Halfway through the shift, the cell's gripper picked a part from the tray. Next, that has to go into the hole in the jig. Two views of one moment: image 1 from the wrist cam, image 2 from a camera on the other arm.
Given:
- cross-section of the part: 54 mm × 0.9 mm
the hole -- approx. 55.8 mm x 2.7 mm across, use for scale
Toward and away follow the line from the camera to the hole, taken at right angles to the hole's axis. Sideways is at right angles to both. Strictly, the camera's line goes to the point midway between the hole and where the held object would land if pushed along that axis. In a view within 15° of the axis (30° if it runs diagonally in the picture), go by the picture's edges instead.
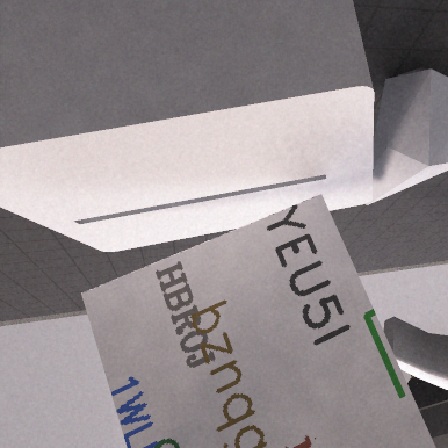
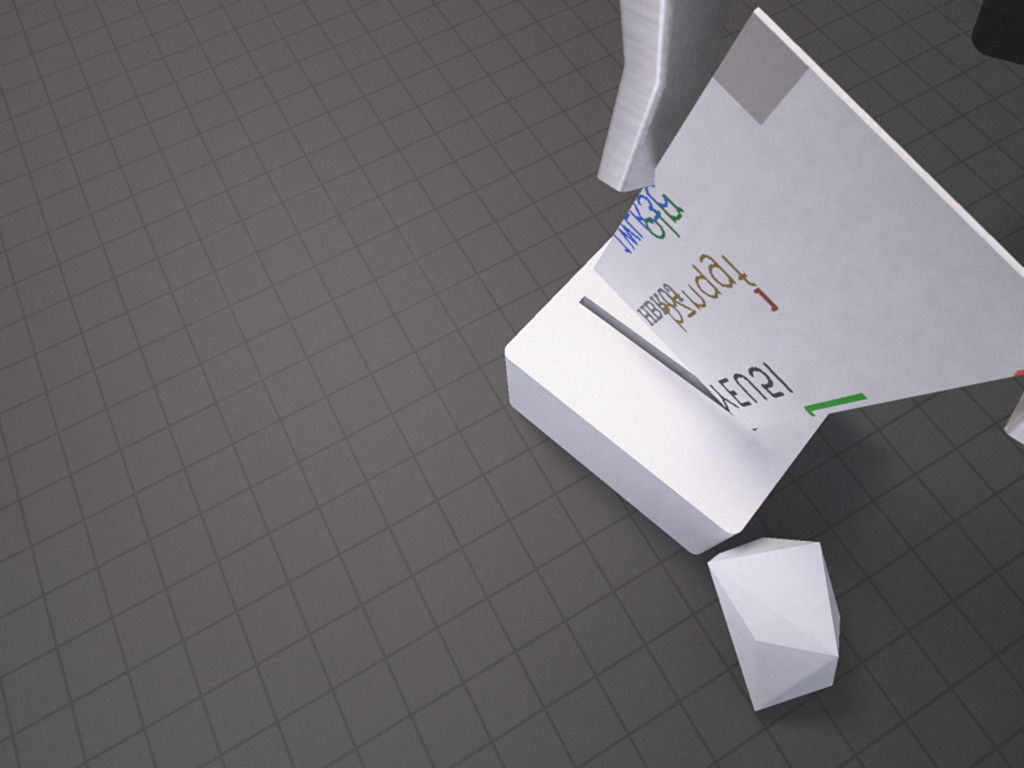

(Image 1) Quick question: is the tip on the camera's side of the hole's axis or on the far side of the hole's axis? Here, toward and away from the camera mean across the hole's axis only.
Far side
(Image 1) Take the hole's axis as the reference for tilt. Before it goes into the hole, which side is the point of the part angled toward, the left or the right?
It's angled toward the left.
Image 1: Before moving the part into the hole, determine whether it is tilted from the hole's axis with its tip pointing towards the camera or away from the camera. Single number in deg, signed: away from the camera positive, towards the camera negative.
-1
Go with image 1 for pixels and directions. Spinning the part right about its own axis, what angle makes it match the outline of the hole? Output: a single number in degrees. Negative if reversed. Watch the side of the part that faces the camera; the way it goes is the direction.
-5
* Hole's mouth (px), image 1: (203, 199)
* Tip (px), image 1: (208, 240)
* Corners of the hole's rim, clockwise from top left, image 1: (73, 221), (325, 174), (326, 178), (79, 224)
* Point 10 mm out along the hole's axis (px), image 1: (207, 242)
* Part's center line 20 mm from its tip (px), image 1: (240, 326)
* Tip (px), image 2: (670, 347)
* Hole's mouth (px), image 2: (665, 360)
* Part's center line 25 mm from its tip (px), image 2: (710, 320)
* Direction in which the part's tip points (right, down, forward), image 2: [-0.09, 0.16, 0.98]
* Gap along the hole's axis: 9.4 mm
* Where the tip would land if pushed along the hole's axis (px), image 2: (663, 363)
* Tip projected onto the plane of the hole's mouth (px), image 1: (205, 200)
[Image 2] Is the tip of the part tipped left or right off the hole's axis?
Left
